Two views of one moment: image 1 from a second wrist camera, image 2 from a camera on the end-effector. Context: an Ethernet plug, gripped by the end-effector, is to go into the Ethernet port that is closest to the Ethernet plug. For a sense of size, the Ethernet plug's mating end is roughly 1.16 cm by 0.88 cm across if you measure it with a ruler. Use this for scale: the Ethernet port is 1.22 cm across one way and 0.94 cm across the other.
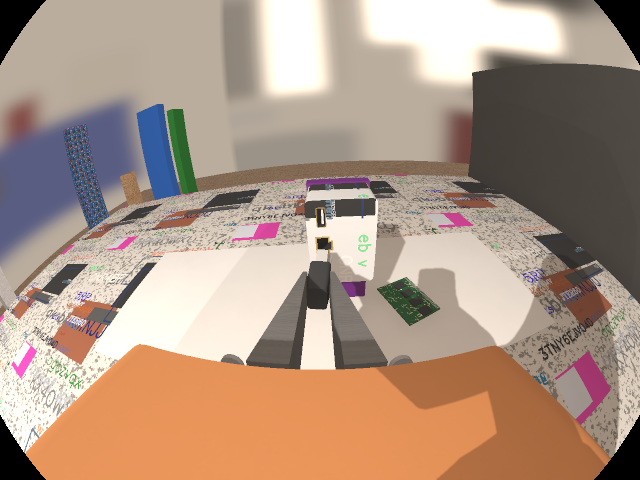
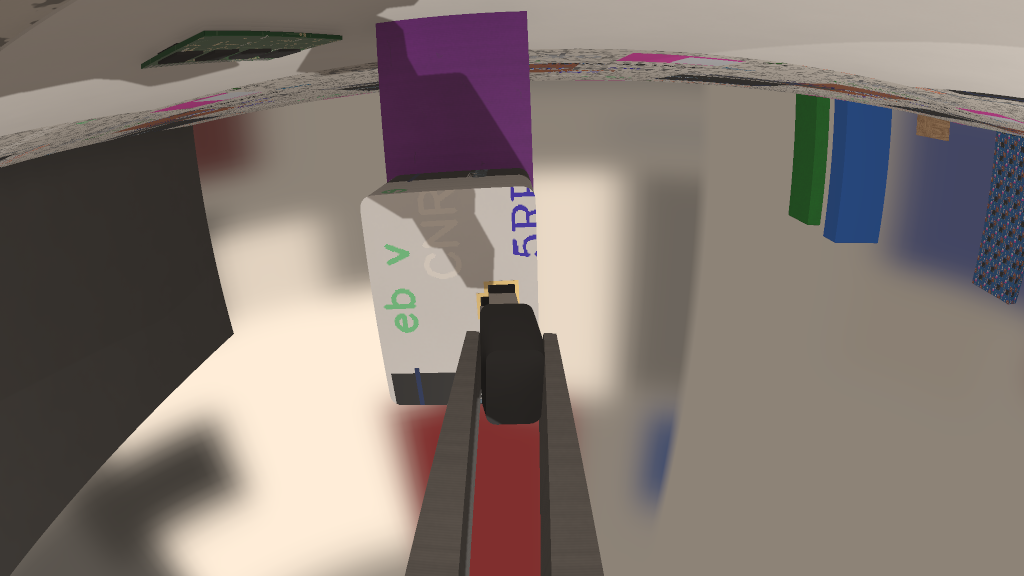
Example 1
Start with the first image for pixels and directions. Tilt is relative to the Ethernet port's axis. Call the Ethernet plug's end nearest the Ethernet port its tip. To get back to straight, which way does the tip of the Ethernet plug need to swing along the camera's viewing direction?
Away from the camera

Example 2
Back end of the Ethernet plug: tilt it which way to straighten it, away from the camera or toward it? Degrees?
Toward the camera, 3.1°

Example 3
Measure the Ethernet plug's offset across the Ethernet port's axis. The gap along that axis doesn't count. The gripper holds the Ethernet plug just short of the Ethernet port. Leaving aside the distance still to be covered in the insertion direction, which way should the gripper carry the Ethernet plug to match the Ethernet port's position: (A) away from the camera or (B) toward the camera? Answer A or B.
B

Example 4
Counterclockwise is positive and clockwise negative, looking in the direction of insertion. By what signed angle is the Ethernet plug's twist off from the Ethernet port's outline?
-3.7°

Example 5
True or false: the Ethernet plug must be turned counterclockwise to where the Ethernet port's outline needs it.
True

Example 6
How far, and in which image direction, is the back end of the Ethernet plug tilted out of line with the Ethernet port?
4.1° to the left

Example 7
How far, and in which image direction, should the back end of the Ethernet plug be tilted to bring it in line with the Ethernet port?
4.1° to the right
